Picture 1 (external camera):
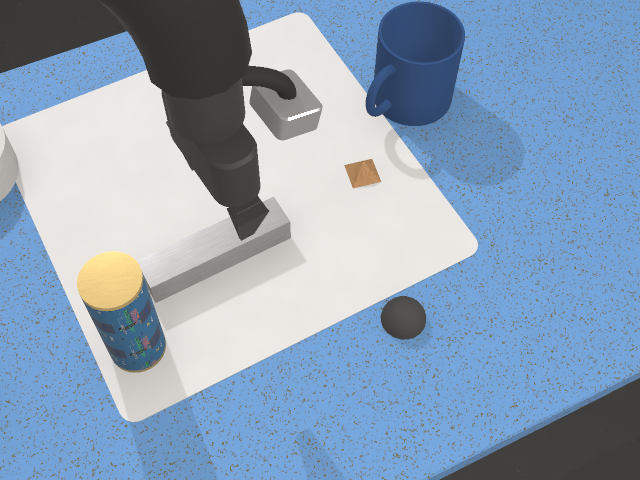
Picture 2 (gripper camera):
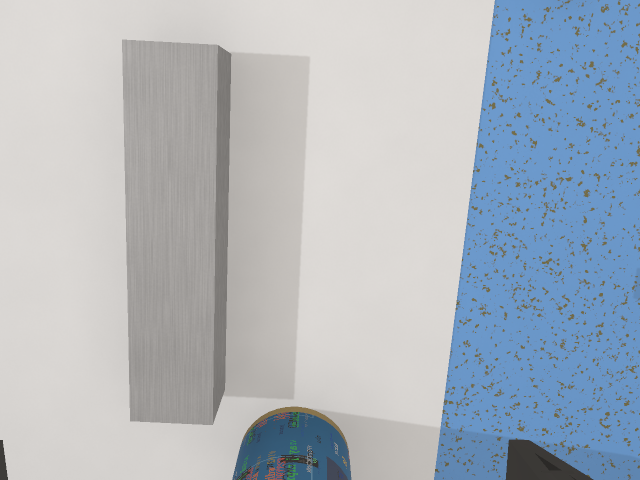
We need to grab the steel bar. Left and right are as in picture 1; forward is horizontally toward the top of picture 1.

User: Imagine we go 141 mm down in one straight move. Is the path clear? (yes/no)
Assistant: no
